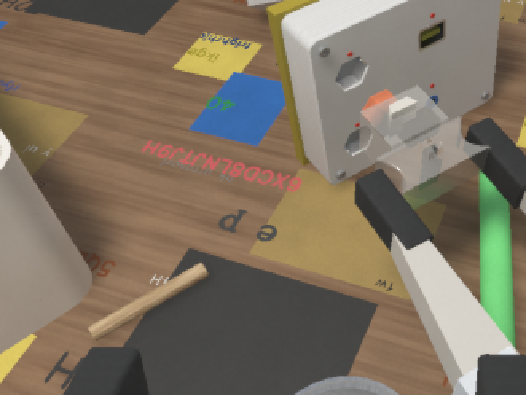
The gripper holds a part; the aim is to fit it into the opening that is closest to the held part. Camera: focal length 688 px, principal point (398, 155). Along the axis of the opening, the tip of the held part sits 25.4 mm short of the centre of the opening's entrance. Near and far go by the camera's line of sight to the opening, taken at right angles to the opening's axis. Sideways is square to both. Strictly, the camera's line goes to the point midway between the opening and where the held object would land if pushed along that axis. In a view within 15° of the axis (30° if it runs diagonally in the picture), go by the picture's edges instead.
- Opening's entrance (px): (352, 74)
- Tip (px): (377, 104)
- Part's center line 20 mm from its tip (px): (411, 142)
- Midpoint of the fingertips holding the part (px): (423, 158)
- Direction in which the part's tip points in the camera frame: [-0.58, -0.66, 0.48]
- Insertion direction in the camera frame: [-0.59, -0.58, 0.57]
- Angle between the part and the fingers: 2.4°
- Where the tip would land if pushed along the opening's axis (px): (337, 67)
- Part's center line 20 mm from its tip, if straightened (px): (412, 137)
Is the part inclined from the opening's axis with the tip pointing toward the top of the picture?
Yes
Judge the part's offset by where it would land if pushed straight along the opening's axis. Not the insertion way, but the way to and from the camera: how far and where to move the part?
8 mm farther from the camera
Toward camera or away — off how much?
8 mm toward the camera.
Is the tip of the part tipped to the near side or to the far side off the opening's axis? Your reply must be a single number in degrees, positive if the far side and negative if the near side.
-5.2
